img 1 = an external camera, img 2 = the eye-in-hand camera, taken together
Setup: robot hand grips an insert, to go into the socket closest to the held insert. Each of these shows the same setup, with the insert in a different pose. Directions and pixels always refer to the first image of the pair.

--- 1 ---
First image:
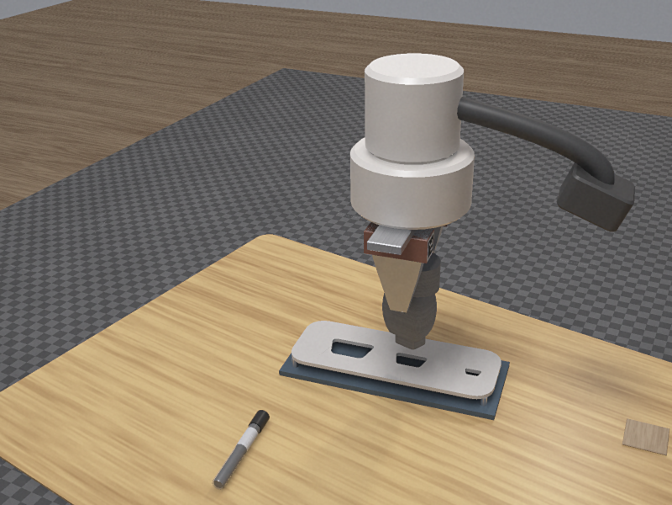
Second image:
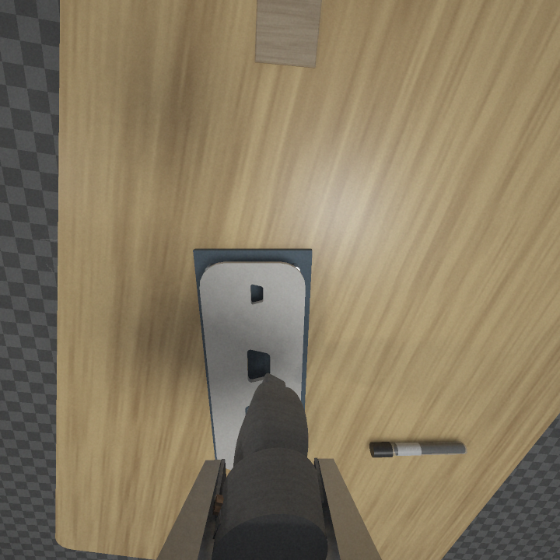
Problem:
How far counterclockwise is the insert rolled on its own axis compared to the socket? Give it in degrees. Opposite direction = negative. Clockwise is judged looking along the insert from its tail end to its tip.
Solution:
-18.8
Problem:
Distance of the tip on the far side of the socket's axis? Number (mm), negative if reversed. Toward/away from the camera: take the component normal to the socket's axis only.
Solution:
-7
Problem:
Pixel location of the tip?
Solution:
[408, 342]
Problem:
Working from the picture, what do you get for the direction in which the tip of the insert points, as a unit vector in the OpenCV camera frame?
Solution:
[0.02, 0.87, 0.48]

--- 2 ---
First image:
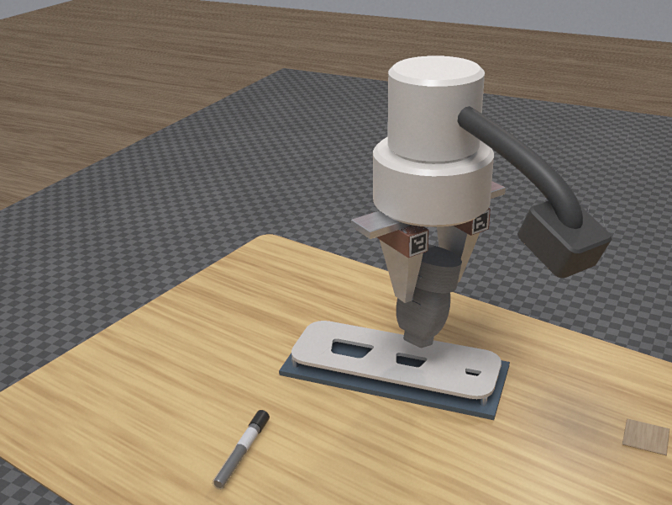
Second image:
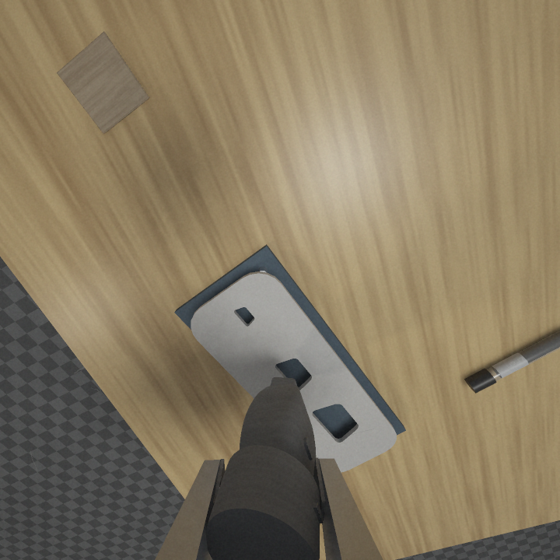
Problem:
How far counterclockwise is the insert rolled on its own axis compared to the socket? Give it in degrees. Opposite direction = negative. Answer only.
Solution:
-18.3
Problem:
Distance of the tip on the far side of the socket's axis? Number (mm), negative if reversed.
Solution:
2
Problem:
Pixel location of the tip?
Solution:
[416, 341]
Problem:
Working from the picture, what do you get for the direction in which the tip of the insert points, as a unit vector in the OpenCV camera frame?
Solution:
[-0.12, 0.91, 0.40]

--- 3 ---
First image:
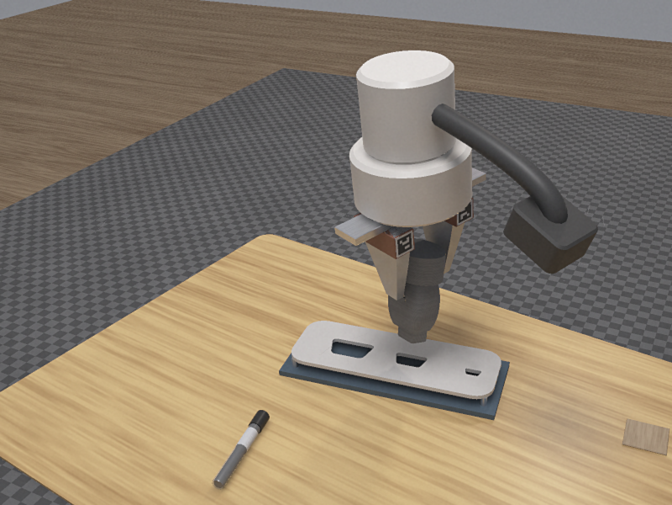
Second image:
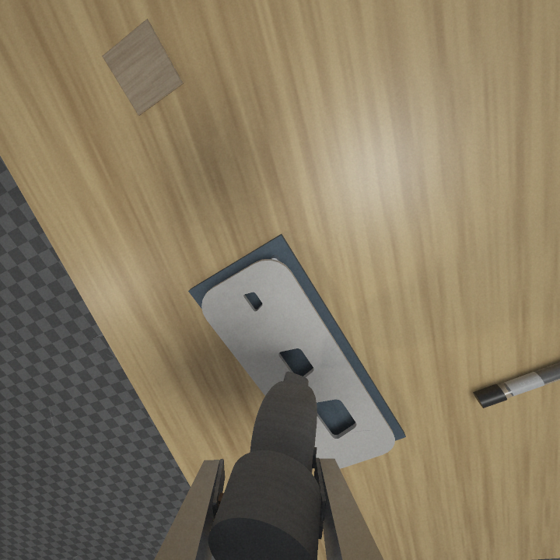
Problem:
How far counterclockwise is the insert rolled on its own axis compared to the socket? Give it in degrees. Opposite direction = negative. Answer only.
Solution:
-33.0
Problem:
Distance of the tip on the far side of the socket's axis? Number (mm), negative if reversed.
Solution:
0
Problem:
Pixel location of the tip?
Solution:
[410, 337]
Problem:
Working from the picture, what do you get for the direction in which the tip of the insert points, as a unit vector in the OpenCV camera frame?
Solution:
[-0.04, 0.93, 0.37]
